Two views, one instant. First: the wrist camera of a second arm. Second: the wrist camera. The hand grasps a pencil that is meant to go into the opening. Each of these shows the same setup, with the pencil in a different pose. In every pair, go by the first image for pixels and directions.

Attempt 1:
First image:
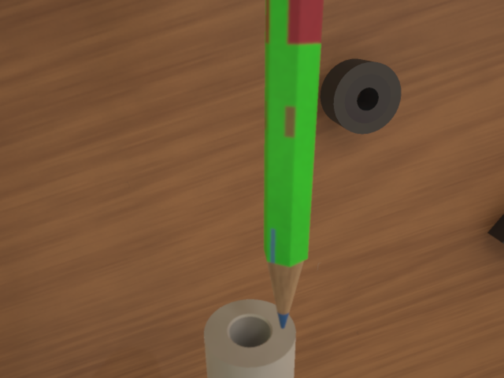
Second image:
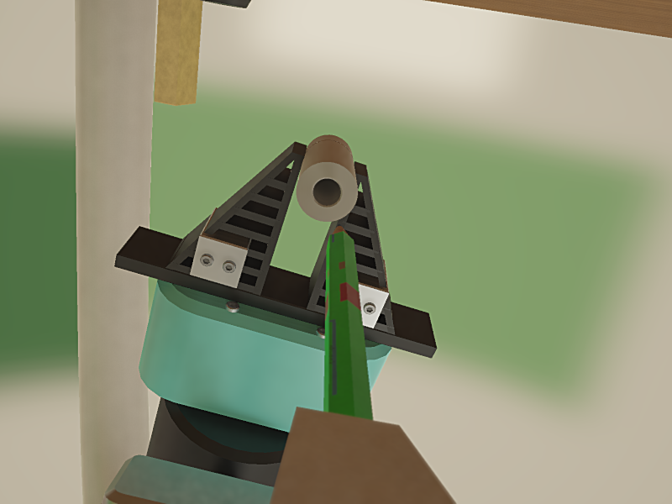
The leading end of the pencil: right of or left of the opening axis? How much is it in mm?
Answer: Right, 5.9 mm

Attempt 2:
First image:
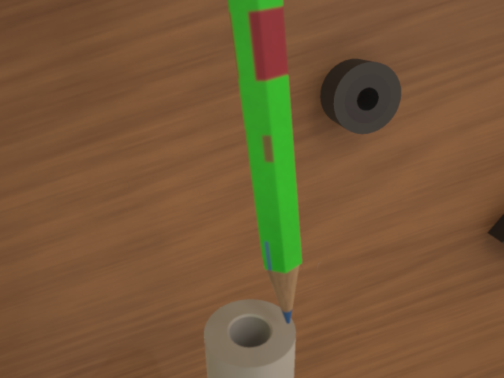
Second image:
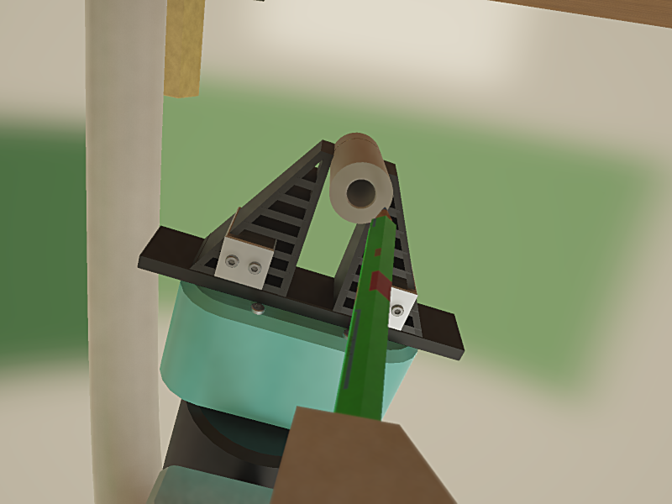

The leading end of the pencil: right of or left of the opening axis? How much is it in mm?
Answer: Right, 7.2 mm
